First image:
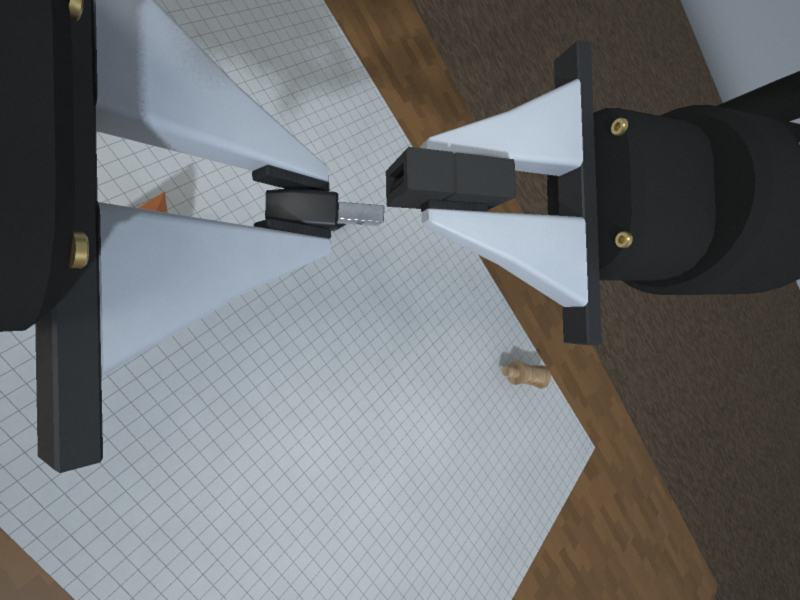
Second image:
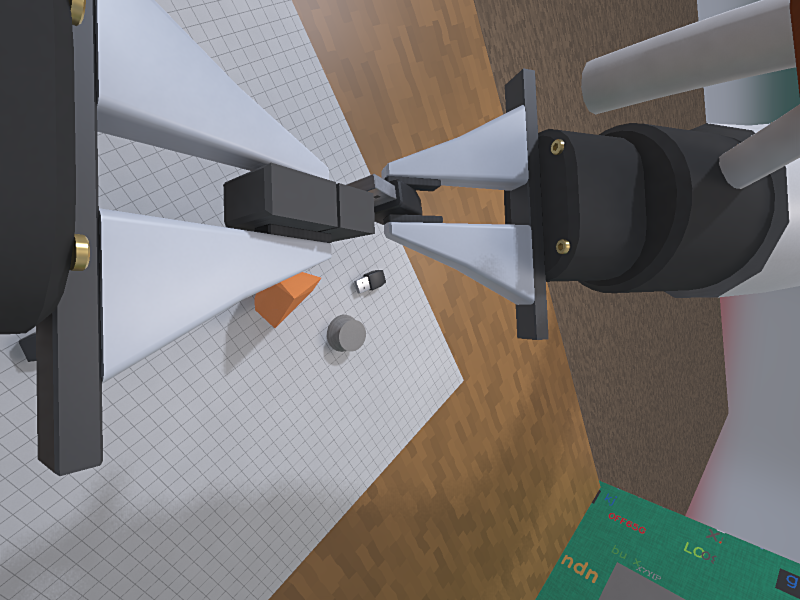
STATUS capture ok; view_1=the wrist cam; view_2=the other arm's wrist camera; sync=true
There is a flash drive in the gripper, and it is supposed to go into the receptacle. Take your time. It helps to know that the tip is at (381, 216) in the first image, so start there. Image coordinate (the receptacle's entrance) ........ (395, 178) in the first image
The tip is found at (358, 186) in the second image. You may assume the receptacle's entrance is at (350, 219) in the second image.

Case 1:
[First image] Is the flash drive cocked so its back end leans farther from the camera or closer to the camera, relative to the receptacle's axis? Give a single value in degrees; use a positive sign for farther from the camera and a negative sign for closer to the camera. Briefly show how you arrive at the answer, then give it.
If it were straight, the flash drive would be seen about 73° from end-on
It's seen about 83° from end-on
Its back end leans 83 - 73 = 10° farther from the camera, so its tip points closer to the camera
Final answer: +10

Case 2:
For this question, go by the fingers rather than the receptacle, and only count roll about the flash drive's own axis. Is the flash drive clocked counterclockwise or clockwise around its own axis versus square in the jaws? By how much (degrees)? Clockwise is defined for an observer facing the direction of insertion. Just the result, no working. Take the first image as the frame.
7° clockwise

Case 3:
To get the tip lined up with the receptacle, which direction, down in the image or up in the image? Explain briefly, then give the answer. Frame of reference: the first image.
Tip at (381, 216), receptacle at (395, 178)
Gap along the axis ≈ 4.2 mm
Pushed straight in, it lands at (395, 217)
Its miss has a component of 38.1 px down in the image
Scale that way ≈ 3.72 px/mm
Offset = 38.1 / 3.72 = 10.2 mm
Final answer: Up

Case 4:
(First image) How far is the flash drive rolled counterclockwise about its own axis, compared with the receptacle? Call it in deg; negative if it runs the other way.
-8

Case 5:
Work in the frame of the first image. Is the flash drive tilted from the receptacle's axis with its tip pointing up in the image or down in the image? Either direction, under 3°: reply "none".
none
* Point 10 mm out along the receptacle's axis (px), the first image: (360, 175)
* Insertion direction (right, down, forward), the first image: [0.94, -0.01, 0.34]
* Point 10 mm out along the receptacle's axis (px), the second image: (374, 224)
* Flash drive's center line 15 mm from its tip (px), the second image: (384, 200)
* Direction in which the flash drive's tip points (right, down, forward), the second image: [-0.49, -0.06, -0.87]
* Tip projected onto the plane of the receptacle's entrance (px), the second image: (347, 183)

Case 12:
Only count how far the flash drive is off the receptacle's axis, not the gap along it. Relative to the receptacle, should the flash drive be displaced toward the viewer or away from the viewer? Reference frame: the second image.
Toward the viewer

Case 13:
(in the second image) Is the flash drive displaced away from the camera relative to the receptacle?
Yes
